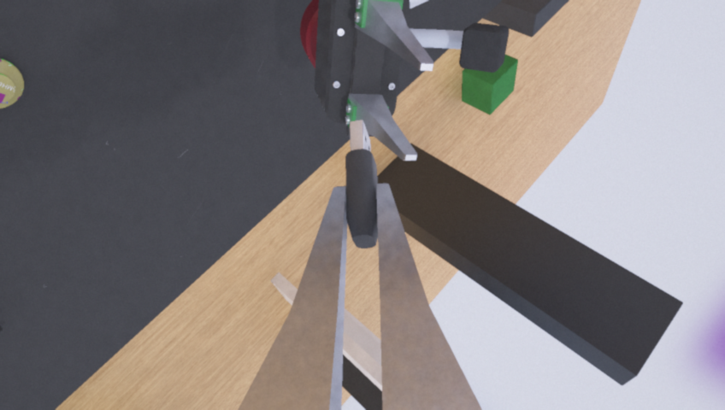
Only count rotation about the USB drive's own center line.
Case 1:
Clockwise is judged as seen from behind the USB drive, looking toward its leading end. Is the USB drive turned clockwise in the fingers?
no
